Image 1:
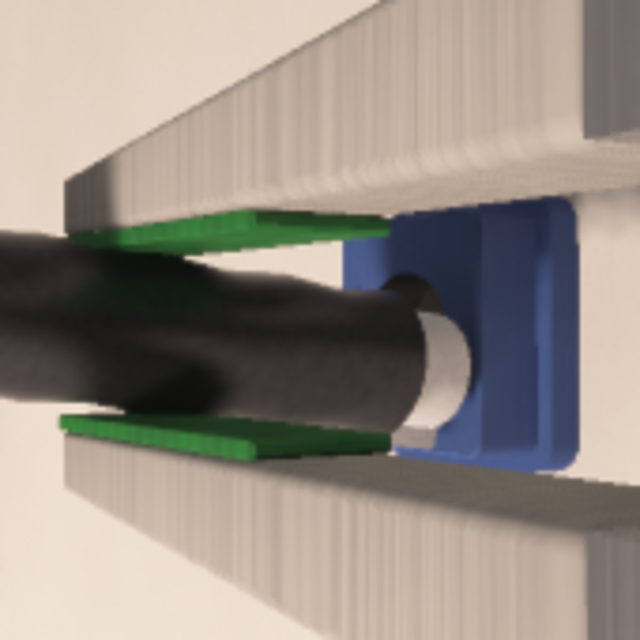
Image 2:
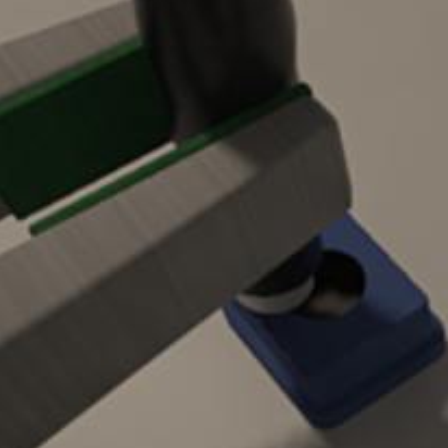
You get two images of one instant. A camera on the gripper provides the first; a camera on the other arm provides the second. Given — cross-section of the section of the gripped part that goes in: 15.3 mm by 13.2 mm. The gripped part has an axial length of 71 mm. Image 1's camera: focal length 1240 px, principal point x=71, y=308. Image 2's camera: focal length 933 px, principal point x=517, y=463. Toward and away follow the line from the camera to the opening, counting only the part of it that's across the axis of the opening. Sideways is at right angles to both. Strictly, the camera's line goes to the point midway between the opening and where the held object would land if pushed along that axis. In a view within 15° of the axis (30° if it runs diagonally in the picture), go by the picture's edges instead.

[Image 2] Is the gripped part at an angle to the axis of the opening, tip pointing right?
no

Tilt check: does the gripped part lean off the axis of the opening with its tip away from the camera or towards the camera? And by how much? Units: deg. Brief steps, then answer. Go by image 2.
If it were straight, the gripped part would be seen about 40° from end-on
It's seen about 35° from end-on
Its back end leans 40 - 35 = 5° towards the camera, so its tip points away from the camera
Answer: away, 5°

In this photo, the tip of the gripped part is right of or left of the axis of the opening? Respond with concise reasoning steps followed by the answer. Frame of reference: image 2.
Tip at x=272, y=279, opening at x=322, y=283
Gap along the axis ≈ 1.5 mm
Pushed straight in, it lands at x=274, y=285
Its miss has a component of 46.1 px left
Scale that way ≈ 6.31 px/mm
Offset = 46.1 / 6.31 = 7.3 mm
Answer: left

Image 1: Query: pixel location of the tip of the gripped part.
x=431, y=372

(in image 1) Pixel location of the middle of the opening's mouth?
x=404, y=333

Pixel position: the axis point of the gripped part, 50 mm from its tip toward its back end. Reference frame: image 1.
x=23, y=316

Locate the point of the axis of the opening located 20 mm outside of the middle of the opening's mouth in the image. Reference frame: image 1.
x=265, y=332

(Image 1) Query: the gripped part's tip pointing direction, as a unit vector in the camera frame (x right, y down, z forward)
[0.91, 0.13, 0.39]

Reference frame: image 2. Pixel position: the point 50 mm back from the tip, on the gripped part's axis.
x=217, y=20

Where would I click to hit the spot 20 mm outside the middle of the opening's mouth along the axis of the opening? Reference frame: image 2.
x=296, y=195

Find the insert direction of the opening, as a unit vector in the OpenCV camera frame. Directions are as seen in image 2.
[-0.01, 0.45, 0.89]

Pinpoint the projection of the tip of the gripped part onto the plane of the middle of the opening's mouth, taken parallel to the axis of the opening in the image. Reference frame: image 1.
x=442, y=372
